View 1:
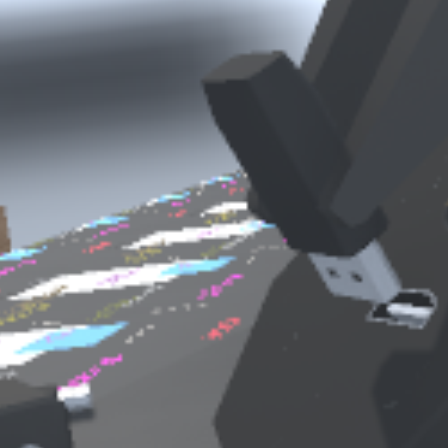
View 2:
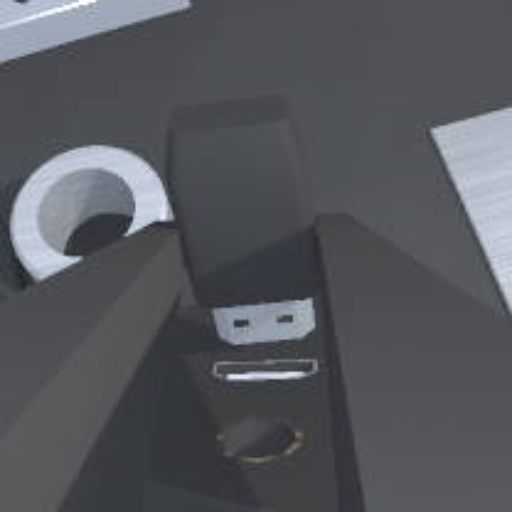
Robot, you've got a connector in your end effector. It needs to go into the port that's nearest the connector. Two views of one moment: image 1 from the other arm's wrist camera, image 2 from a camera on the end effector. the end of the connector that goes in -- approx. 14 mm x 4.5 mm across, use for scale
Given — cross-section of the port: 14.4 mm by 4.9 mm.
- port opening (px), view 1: x=404, y=306
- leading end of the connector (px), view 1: x=369, y=289
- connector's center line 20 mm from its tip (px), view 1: x=301, y=171
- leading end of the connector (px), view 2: x=267, y=331
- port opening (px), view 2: x=265, y=370
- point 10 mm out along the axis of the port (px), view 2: x=260, y=308
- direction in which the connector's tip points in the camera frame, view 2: [0.10, 0.87, 0.49]
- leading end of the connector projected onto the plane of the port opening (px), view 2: x=269, y=366
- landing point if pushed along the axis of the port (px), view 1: x=398, y=312
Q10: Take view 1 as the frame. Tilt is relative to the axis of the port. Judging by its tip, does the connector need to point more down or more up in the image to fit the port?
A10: up
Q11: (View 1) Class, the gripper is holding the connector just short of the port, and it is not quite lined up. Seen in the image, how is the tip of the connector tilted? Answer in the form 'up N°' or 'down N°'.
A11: down 18.9°
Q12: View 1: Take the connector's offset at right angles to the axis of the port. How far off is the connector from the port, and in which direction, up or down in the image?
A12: 1 mm down
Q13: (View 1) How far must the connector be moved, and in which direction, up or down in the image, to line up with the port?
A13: 1 mm up
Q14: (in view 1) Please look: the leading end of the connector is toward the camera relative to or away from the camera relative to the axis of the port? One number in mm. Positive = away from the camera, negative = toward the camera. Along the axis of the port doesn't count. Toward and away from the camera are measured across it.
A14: 0
